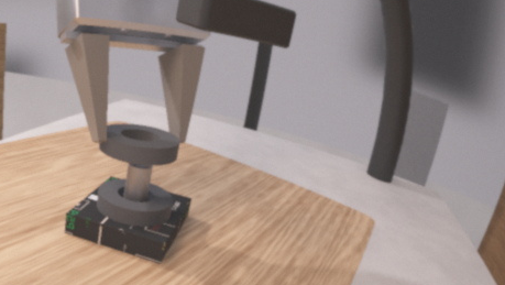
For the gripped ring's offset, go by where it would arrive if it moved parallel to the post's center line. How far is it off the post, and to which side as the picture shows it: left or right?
3 mm to the left
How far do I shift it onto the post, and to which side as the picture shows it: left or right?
3 mm to the right
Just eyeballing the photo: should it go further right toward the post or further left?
It should go further right.
